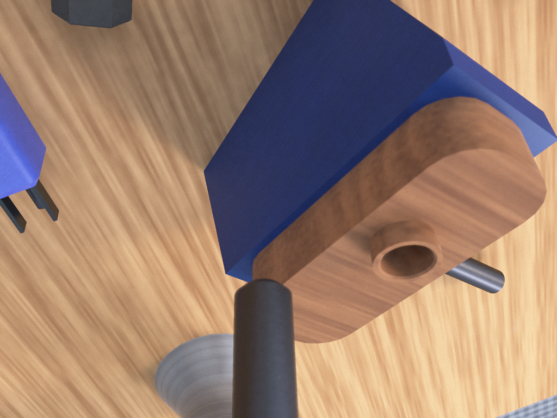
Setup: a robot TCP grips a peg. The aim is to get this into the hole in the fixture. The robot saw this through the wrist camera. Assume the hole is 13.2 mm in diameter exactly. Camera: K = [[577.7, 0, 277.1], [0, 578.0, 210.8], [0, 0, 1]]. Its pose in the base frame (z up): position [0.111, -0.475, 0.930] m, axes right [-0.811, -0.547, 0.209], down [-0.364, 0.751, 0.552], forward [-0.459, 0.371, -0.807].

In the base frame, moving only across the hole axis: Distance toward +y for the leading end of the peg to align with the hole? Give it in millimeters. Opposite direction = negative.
-14
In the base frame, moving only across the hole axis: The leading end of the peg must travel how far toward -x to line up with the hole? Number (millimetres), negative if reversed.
33
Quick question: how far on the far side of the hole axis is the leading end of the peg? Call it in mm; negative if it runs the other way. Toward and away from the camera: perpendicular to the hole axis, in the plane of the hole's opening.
-13
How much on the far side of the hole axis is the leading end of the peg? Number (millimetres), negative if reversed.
-13
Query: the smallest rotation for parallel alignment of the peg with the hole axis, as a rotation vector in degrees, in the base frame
[2, 1, 0]
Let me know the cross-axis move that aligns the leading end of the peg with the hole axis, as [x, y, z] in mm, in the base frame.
[-33.3, -13.5, 4.2]
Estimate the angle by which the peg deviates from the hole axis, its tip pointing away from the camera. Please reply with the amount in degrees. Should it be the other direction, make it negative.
-2.7
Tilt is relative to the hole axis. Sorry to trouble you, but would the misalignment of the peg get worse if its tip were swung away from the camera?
No
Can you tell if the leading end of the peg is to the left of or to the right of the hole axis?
left
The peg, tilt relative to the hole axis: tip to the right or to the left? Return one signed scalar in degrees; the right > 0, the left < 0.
0.7
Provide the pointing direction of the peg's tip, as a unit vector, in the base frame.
[0.02, -0.34, -0.94]
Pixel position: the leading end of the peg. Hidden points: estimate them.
(263, 288)
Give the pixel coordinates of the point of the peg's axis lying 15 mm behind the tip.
(264, 353)
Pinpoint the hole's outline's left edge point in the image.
(380, 266)
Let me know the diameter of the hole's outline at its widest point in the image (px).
55 px
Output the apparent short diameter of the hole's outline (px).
31 px
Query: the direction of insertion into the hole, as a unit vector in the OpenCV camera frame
[-0.04, -0.75, 0.66]
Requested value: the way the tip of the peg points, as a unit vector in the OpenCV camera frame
[-0.03, -0.78, 0.62]
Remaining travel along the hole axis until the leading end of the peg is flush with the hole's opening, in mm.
12 mm
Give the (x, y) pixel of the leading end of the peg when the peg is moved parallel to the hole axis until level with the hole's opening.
(262, 246)
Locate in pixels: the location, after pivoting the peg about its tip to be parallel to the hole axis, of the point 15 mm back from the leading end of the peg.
(264, 351)
